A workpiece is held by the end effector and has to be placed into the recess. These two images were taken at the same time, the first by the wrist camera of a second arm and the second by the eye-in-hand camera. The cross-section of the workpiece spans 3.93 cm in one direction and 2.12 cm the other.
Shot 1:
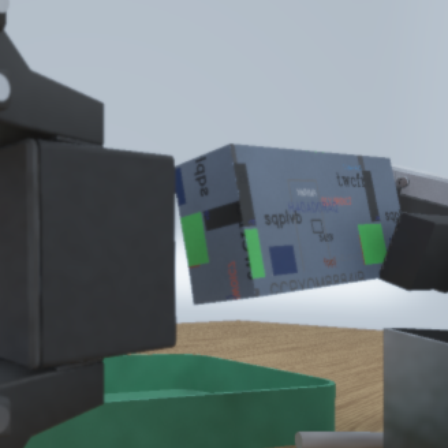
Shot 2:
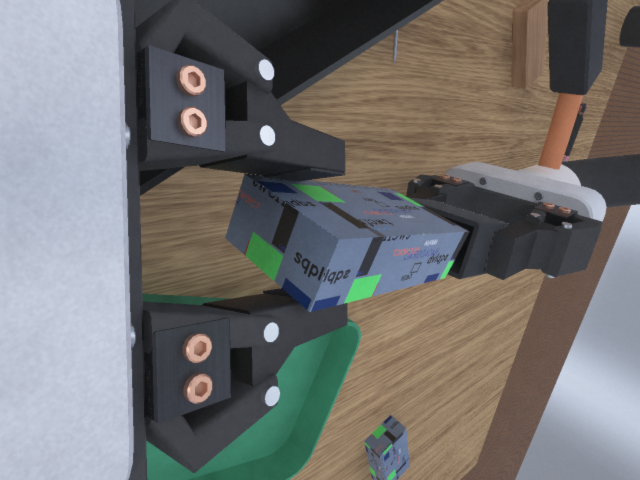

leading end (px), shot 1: (210, 228)
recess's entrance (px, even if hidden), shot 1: (138, 251)
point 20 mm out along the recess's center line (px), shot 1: (195, 250)
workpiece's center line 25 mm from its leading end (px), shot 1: (269, 225)
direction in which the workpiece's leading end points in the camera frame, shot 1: [-0.81, 0.05, -0.58]
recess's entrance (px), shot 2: (427, 235)
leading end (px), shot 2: (417, 231)
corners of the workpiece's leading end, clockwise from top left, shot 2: (391, 188), (469, 231), (445, 277), (372, 231)
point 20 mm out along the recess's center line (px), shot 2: (404, 236)
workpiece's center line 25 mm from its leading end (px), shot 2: (385, 233)
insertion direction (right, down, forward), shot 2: [0.67, -0.03, 0.75]
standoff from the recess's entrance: 21 mm
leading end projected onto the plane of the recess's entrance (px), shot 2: (441, 231)
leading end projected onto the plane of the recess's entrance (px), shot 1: (150, 227)
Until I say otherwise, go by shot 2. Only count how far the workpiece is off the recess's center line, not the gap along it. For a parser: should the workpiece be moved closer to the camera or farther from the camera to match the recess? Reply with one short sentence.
It should be moved farther from the camera.
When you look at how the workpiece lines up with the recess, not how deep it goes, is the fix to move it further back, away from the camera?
Yes
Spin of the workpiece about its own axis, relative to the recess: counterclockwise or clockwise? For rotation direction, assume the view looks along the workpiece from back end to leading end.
clockwise
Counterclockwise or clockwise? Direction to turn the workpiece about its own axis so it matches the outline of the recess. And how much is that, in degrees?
10° counterclockwise
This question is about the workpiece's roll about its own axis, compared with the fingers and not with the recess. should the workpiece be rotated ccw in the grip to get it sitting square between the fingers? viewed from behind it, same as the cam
yes
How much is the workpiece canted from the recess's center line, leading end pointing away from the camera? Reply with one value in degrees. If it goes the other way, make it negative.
2
